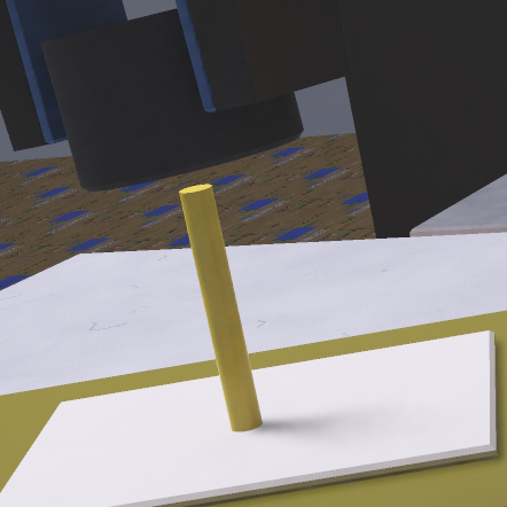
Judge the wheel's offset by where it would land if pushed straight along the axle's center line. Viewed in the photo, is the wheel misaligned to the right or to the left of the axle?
Right

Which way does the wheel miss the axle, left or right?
right

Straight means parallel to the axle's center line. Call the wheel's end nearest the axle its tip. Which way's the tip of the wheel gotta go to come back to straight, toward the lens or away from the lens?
Away

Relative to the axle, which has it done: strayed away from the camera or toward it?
toward

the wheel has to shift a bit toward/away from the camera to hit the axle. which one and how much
away, 84.7 mm

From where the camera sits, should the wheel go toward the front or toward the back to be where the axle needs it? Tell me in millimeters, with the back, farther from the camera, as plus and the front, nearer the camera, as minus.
+84.7 mm

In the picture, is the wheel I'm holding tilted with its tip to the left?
No

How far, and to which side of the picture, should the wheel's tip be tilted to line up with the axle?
2.8° to the left

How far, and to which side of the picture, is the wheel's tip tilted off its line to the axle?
2.8° to the right
